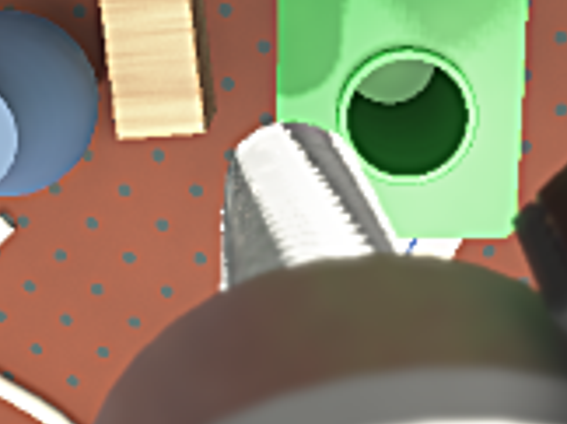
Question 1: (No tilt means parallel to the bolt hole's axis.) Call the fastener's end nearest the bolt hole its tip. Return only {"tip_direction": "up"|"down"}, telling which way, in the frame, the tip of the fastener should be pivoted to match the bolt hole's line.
{"tip_direction": "up"}
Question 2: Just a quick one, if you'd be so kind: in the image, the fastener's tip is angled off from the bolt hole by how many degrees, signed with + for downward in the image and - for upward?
+2°
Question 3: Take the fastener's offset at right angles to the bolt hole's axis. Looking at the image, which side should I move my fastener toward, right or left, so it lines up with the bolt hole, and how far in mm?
Right, 18.8 mm
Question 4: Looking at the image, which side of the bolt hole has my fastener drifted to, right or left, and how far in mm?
Left, 18.8 mm
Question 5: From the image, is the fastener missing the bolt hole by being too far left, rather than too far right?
Yes
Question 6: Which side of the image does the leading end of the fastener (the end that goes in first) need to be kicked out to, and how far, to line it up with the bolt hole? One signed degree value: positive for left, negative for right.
-5°
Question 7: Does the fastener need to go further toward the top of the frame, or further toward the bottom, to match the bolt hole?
Further toward the top
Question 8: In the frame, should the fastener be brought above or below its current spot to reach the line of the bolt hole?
Above
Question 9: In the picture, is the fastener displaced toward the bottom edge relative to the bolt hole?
Yes
